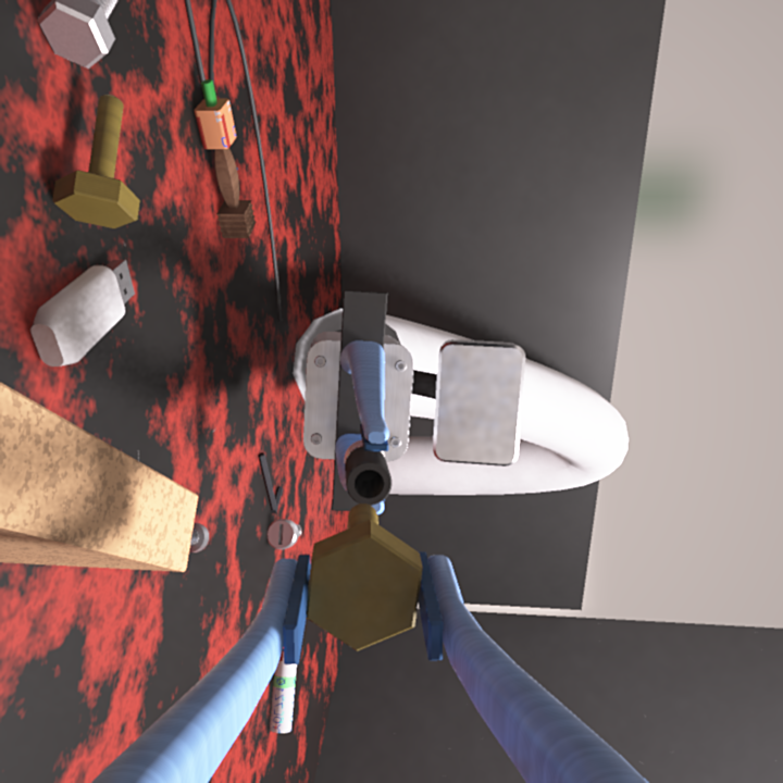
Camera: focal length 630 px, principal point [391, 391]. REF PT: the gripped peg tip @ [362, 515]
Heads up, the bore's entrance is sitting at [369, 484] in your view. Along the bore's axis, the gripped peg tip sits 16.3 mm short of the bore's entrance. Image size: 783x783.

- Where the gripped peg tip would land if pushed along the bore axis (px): [359, 493]
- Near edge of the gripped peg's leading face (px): [361, 506]

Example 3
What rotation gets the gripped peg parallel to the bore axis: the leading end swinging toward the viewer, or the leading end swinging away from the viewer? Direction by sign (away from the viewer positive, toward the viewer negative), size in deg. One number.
+1
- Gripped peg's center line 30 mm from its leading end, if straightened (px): [370, 574]
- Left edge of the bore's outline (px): [354, 486]
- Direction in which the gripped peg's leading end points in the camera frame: [-0.05, -0.18, 0.98]

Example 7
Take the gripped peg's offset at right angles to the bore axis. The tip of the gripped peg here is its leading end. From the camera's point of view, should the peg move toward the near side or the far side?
Toward the near side.

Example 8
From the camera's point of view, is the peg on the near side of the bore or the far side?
The far side.
